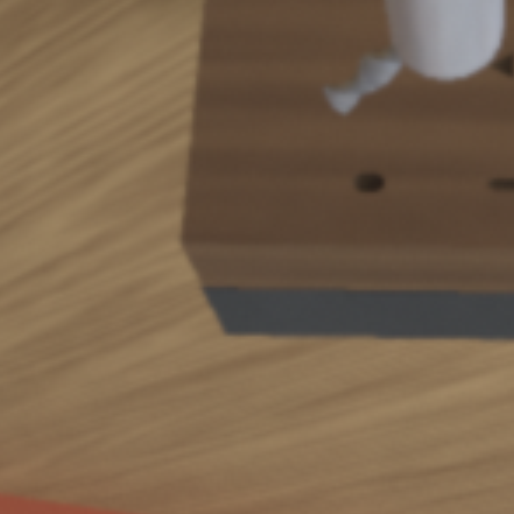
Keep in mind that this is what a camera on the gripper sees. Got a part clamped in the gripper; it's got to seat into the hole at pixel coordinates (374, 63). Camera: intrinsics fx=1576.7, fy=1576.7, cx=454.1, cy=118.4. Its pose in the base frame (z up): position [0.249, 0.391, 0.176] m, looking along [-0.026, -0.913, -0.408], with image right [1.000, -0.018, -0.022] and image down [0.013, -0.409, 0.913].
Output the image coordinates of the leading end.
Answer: (335, 99)
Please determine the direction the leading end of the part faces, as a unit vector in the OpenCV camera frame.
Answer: [-0.51, 0.34, 0.79]
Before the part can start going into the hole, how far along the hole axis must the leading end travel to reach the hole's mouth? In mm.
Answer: 42.9 mm
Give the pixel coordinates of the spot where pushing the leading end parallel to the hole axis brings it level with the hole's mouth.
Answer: (366, 246)
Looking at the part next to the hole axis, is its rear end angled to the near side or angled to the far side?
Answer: Near side
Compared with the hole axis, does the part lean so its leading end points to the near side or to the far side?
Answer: Far side
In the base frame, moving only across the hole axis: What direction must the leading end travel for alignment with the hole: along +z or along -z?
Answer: -z
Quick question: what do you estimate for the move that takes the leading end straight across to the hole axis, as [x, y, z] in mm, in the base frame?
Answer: [-0.1, 0.0, -24.9]
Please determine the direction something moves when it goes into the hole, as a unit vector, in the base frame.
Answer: [0.00, -1.00, 0.00]
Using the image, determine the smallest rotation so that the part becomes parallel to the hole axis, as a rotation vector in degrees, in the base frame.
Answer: [0, 0, 31]
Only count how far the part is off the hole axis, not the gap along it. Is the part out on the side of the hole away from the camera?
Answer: No
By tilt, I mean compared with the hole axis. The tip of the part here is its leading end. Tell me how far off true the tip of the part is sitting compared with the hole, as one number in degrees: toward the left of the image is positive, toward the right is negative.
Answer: 30.6°
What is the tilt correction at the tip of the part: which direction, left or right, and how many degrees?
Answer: Right, 30.6°
